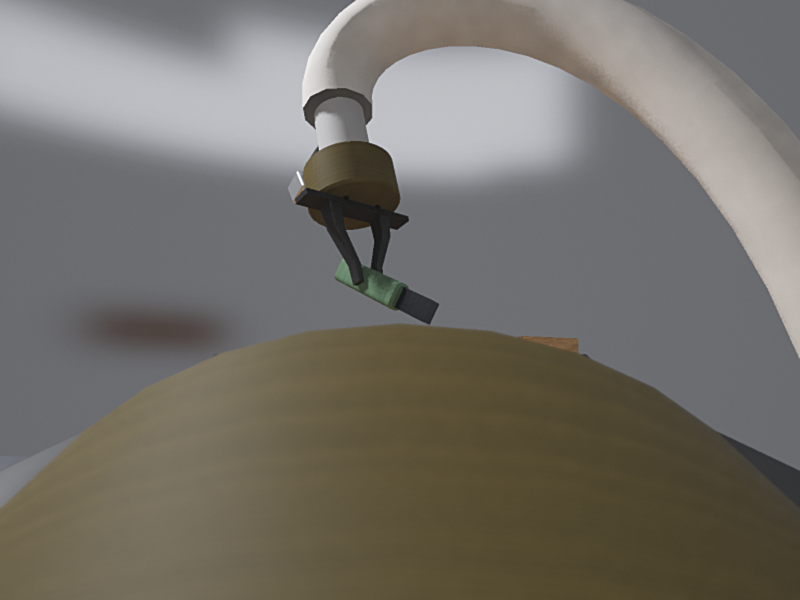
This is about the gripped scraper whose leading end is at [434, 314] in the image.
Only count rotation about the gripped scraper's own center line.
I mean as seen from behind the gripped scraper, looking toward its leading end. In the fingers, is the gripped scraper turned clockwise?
no

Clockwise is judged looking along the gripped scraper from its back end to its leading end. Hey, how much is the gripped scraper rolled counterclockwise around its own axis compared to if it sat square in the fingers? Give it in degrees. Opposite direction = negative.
12
